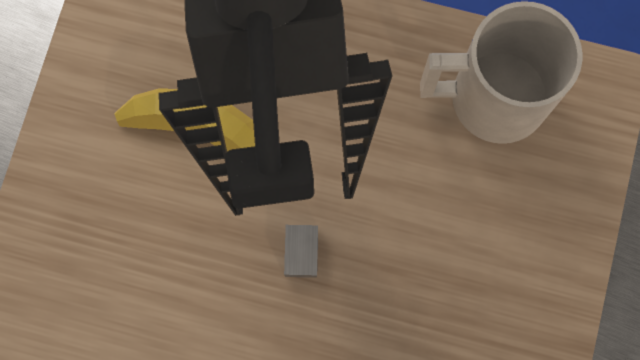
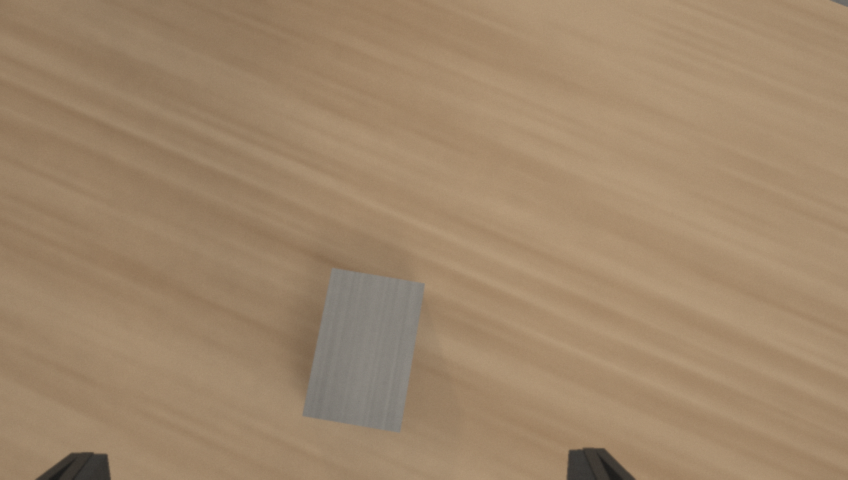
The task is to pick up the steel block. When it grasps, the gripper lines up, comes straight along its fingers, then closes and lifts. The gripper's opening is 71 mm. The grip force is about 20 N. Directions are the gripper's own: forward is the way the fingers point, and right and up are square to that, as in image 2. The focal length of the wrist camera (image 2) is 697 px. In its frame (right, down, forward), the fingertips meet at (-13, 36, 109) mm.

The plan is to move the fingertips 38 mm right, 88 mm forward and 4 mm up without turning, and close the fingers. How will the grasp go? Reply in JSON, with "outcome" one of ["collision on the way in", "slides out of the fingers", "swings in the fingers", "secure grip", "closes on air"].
{"outcome": "collision on the way in"}

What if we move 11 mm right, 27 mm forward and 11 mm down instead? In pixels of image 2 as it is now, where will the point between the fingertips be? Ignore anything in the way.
(410, 435)

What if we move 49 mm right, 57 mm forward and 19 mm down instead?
(562, 395)
